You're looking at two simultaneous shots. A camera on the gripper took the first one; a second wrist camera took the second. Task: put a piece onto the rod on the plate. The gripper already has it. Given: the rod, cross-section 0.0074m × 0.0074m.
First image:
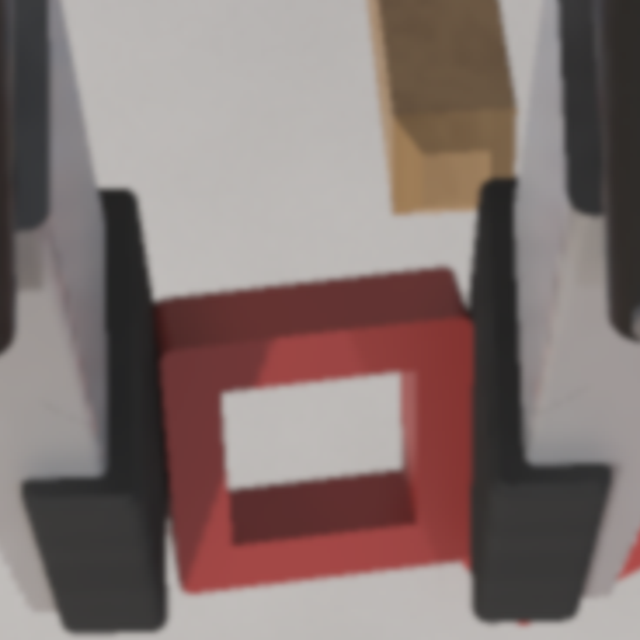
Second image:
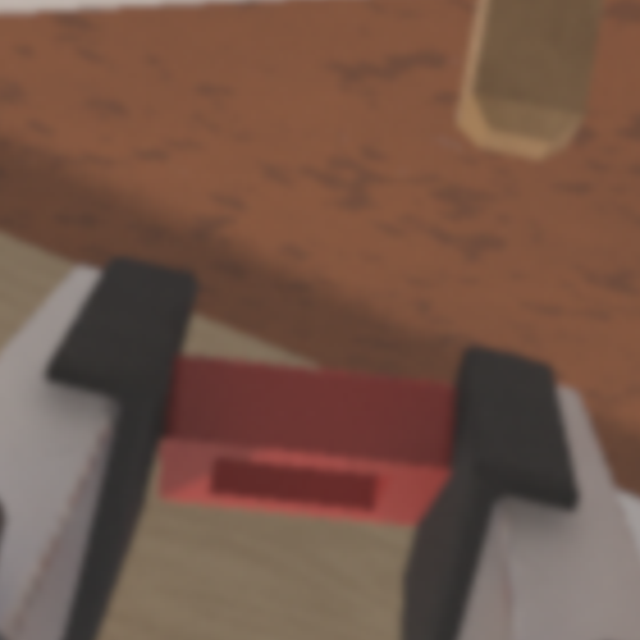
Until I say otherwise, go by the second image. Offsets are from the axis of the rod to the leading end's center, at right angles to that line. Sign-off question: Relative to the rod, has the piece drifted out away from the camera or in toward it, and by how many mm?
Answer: In toward the camera, 0.8 mm

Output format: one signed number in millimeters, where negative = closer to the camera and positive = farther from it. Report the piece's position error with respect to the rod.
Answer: -0.8

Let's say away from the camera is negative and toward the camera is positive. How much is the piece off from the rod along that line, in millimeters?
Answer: +0.8 mm

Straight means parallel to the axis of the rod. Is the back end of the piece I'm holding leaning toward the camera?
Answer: Yes.

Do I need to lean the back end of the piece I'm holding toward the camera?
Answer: No.

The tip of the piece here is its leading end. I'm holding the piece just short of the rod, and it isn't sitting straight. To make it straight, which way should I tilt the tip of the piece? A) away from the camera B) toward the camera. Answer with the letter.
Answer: B

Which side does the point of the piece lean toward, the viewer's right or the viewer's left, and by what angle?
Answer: The viewer's left, 6°

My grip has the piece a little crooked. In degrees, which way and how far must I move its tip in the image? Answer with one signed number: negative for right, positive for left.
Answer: -6°

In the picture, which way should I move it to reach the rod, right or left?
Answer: right

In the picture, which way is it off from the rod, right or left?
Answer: left

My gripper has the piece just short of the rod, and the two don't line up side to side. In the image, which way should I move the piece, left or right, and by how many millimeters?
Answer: Right, 10.0 mm
